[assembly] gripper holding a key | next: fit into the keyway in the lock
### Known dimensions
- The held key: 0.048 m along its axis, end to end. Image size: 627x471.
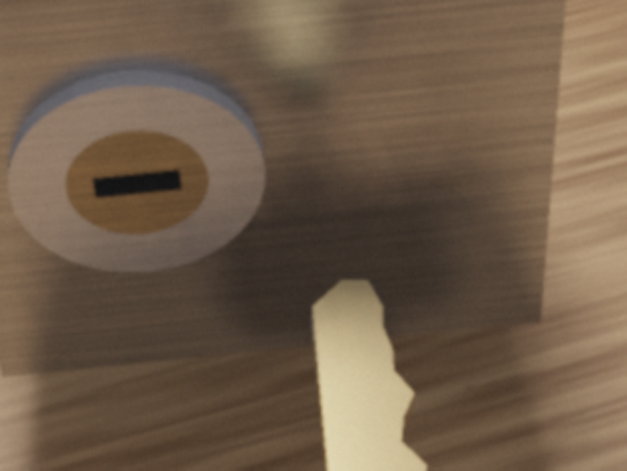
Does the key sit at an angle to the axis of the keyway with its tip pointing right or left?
Right
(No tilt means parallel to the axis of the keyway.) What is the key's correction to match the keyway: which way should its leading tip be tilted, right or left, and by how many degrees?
Left, 3 degrees
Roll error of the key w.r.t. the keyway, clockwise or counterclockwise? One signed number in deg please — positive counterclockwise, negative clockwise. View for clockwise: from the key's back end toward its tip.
-5
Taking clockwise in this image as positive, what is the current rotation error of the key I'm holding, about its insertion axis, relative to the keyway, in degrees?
+5°
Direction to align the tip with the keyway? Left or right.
Left
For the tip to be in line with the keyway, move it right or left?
Left
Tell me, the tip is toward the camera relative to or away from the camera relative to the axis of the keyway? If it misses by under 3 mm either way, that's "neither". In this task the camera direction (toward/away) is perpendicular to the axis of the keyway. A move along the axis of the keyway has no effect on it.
Away
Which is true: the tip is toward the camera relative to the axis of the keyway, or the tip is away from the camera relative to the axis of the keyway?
Away
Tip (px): (353, 289)
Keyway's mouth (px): (137, 183)
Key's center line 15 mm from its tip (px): (371, 429)
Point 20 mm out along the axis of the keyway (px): (142, 349)
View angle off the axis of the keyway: 45°
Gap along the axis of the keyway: 11.6 mm
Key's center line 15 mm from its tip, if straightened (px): (381, 428)
